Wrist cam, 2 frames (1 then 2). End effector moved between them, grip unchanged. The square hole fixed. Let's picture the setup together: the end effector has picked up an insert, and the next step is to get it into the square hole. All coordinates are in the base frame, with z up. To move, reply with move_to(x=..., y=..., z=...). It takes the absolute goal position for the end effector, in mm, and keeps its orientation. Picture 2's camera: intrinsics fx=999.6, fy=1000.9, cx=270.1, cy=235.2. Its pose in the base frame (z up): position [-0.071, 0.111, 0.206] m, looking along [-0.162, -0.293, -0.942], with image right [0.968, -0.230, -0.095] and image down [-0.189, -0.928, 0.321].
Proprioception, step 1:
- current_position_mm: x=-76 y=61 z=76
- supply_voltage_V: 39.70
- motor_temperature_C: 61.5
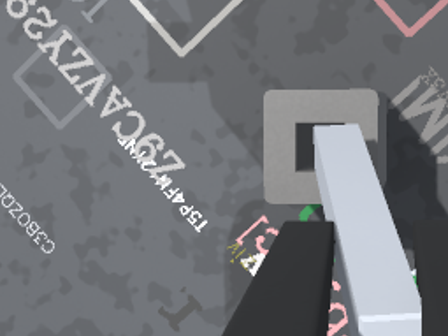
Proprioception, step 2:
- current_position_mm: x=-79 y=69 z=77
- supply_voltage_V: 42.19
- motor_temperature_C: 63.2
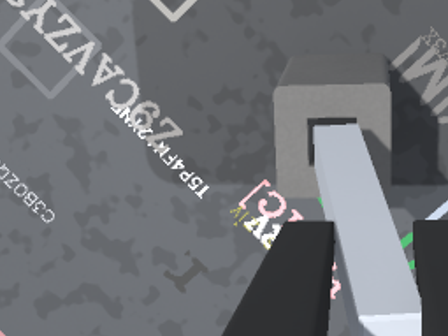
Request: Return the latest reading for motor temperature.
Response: 63.2 C

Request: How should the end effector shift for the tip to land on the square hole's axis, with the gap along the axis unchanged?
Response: move_to(x=-80, y=68, z=77)

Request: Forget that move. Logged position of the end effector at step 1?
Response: x=-76 y=61 z=76
